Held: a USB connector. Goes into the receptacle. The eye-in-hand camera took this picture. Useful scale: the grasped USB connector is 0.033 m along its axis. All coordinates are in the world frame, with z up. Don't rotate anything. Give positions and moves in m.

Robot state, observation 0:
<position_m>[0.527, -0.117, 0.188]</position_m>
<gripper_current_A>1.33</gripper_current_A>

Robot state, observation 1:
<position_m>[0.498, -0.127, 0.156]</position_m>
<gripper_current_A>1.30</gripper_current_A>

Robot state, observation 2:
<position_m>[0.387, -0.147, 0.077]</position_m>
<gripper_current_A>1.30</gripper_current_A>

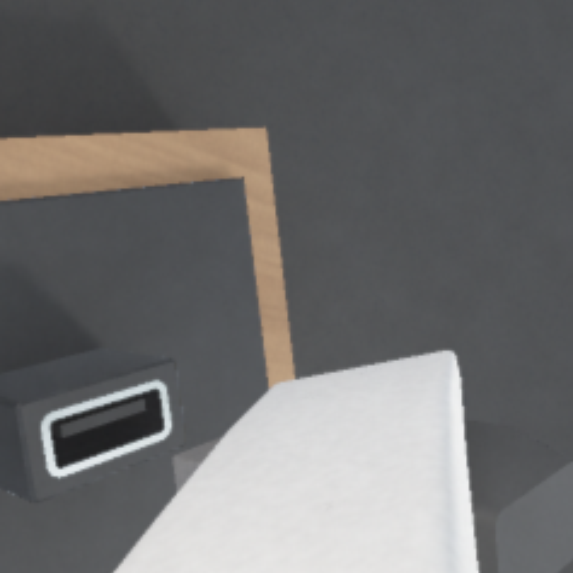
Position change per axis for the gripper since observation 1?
[-0.111, -0.020, -0.079]
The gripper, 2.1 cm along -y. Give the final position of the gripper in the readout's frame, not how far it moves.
[0.387, -0.168, 0.077]
